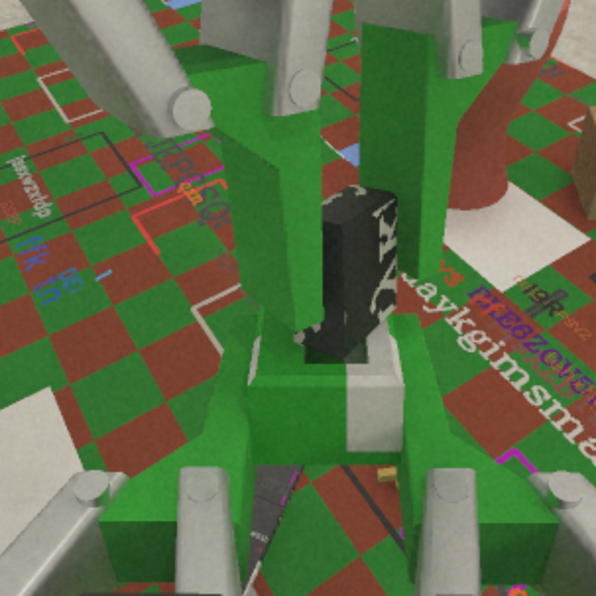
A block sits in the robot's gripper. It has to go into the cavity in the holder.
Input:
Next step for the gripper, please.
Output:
Tilt the block's rear end 2.8° toward the camera, pivoting on its leading end. Roll it 31.5° counterclockwise, as seen from its rear end. Shift the block 2.0 mm left and 0.8 mm away from the camera. Then guide it straight in.
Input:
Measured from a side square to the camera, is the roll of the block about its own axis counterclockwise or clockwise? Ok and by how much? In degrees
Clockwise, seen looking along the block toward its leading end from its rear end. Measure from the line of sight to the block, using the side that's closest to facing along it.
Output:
clockwise, 29.5°
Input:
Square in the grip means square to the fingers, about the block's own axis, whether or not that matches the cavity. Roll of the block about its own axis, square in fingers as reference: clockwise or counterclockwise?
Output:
counterclockwise
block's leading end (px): [347, 328]
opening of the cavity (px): [335, 329]
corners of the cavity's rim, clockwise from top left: [306, 299], [362, 298], [369, 363], [303, 364]
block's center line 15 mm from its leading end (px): [347, 244]
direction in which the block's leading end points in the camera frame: [0.02, 0.95, 0.32]
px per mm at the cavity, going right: 6.1
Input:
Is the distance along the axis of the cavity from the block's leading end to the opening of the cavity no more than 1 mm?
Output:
yes
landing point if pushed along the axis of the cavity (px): [347, 331]
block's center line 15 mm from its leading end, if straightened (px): [347, 246]
